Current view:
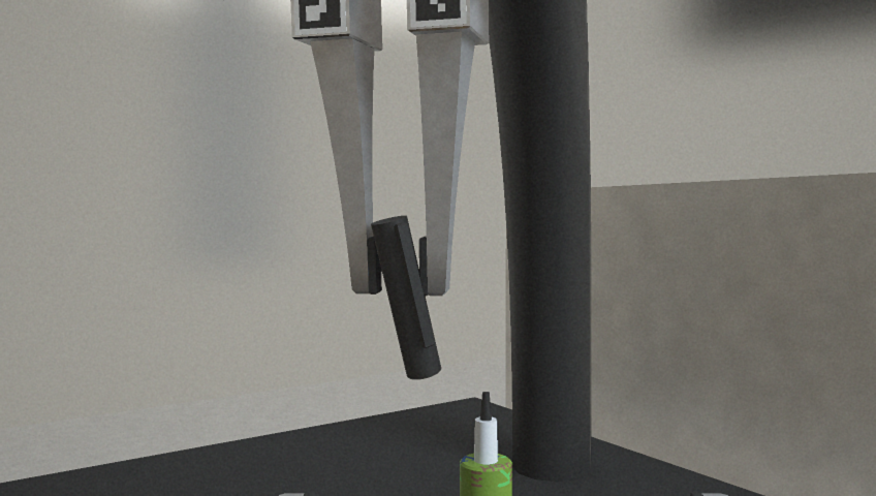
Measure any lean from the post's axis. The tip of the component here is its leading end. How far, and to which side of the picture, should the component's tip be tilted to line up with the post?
12° to the left

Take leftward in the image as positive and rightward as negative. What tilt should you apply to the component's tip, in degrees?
12°

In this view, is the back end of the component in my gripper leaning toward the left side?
Yes

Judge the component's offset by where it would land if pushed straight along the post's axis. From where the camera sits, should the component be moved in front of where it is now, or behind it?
in front

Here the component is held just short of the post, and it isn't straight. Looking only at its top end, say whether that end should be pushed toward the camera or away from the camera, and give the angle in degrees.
Away from the camera, 8°

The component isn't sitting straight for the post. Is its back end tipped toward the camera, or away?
Toward

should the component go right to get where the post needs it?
yes
